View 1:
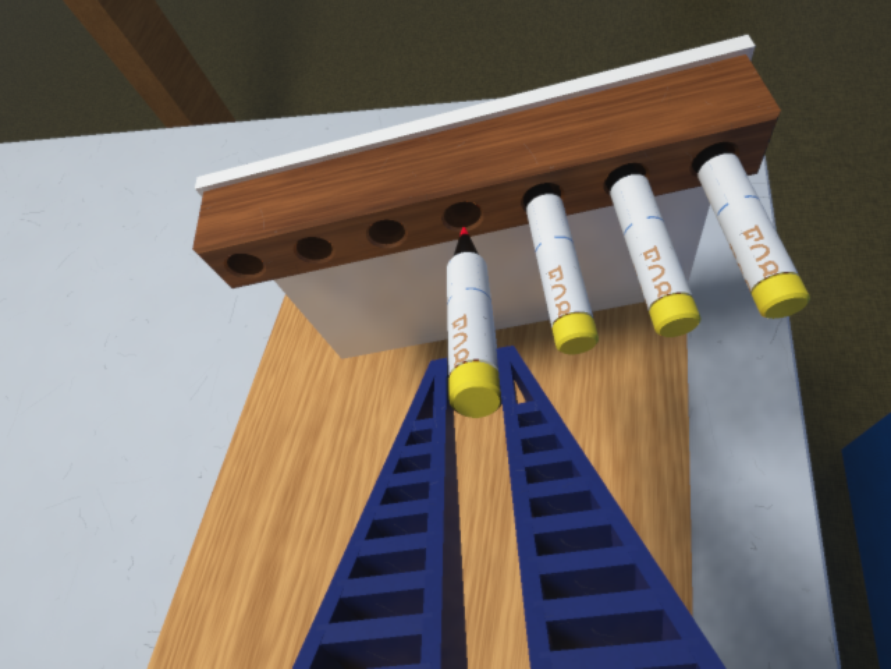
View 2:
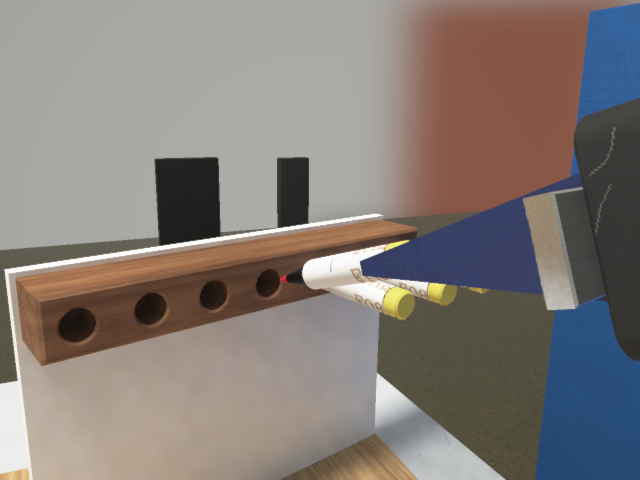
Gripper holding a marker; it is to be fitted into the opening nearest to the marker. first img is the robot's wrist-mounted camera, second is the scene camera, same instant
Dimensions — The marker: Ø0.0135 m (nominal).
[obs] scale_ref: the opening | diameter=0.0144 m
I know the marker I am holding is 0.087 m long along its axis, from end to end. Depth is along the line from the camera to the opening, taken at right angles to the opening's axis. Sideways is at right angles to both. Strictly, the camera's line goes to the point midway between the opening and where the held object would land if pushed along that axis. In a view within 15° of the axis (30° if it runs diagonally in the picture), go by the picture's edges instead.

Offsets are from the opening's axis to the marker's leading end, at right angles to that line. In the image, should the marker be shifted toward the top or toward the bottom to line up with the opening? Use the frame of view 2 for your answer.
Toward the bottom
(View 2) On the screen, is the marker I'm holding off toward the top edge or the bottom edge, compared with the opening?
top
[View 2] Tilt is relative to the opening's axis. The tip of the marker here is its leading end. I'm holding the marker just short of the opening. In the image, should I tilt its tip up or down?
Up
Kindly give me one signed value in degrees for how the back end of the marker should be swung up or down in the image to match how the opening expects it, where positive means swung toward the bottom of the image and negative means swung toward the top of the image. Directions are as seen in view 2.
+17°
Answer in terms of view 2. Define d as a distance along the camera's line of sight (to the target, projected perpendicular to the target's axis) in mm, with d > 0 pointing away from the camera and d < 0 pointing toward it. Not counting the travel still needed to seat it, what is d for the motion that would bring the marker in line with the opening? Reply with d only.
2
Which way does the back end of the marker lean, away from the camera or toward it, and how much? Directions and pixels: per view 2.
Toward the camera, 10 degrees.
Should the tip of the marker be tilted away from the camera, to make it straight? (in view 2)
No
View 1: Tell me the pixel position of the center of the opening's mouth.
[462, 217]
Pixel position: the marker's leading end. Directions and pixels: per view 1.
[464, 228]
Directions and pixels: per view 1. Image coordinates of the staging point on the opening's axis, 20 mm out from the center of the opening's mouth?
[468, 257]
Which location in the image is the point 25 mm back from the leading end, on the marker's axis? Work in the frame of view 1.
[466, 265]
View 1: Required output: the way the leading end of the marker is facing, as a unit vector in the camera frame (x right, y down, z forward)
[0.00, -0.65, 0.76]
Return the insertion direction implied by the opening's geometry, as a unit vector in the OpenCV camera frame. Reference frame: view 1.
[-0.08, -0.86, 0.50]
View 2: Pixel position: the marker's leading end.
[281, 279]
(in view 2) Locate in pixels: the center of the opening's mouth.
[269, 283]
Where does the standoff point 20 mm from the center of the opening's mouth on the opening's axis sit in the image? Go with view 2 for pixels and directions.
[293, 294]
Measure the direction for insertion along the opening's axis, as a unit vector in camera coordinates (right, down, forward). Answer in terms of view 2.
[-0.63, -0.19, 0.75]
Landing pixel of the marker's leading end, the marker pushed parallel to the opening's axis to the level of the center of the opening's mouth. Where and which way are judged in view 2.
[270, 275]
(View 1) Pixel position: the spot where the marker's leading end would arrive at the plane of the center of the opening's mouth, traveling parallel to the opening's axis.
[461, 209]
